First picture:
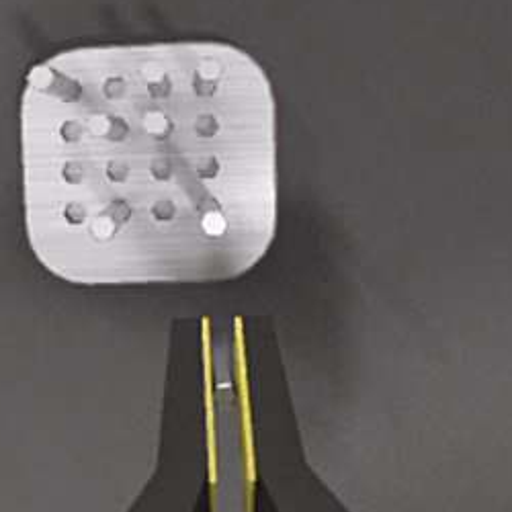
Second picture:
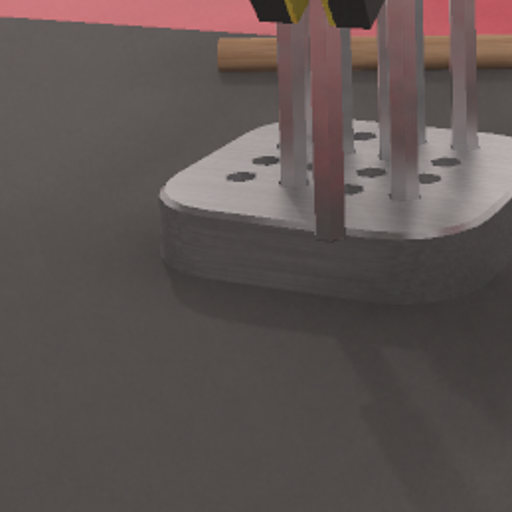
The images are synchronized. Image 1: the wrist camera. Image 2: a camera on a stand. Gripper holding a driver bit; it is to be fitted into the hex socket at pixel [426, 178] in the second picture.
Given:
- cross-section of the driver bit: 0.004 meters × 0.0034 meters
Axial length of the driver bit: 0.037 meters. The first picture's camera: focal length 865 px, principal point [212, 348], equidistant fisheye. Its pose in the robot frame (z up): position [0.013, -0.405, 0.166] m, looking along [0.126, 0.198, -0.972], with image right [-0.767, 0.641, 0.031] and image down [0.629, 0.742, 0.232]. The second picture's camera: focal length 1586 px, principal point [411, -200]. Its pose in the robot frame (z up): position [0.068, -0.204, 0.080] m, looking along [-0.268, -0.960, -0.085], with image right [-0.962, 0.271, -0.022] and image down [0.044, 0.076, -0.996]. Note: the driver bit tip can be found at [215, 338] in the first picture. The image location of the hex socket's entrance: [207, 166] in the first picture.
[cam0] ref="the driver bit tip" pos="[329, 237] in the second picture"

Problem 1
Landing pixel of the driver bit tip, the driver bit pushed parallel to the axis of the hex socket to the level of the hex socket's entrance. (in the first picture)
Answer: [214, 334]
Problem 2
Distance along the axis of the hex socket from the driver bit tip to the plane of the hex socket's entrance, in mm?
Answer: 2.8 mm
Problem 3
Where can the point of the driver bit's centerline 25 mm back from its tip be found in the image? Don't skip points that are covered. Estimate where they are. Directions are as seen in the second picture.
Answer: [324, 21]
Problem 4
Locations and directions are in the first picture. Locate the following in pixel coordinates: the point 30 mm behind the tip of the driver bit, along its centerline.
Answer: [222, 383]
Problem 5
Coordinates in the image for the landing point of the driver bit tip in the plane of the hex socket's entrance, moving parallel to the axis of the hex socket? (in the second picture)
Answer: [330, 260]
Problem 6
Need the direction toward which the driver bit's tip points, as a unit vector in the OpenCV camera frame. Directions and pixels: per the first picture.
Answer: [-0.03, -0.23, 0.97]
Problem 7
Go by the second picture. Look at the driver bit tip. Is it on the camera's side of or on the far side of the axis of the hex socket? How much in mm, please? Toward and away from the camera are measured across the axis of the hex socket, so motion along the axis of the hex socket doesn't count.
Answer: Camera's side, 27.9 mm
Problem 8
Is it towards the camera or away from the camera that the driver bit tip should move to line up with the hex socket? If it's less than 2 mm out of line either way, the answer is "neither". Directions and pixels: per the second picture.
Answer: Away
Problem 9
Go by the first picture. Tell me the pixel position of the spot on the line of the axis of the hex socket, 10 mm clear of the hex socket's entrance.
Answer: [208, 168]
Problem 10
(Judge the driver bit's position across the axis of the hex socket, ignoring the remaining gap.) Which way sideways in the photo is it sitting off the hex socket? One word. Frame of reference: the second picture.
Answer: left
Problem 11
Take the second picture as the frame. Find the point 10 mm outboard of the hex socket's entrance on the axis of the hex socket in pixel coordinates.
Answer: [424, 104]
